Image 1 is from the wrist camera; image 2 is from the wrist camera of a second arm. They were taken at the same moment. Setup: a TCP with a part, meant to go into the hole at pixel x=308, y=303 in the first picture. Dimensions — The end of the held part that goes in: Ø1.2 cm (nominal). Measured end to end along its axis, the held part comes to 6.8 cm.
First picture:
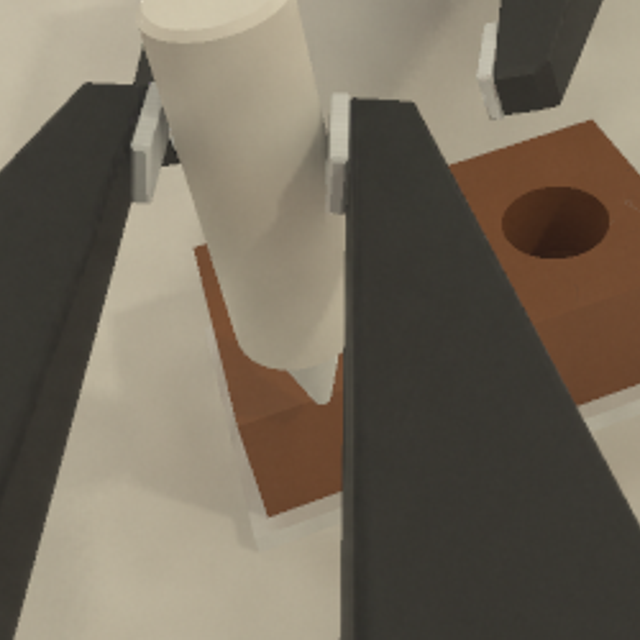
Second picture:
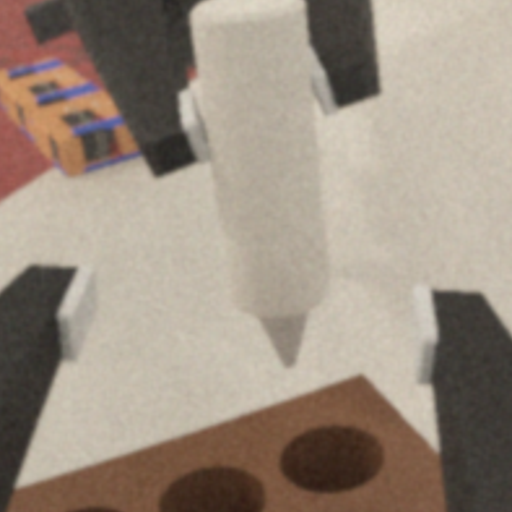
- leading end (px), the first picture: (322, 397)
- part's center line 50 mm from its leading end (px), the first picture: (246, 117)
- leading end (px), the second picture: (289, 364)
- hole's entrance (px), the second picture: (332, 458)
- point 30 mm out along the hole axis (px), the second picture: (316, 306)
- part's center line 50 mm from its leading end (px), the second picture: (258, 108)
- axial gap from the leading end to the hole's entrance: 0.0044 m
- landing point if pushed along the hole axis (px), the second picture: (292, 383)
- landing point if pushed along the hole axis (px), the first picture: (328, 418)

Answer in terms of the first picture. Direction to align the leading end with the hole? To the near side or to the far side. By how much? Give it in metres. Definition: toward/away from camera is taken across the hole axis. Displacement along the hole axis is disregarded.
far side, 0.0234 m

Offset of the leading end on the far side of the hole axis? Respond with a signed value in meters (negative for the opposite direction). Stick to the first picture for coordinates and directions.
-0.0234
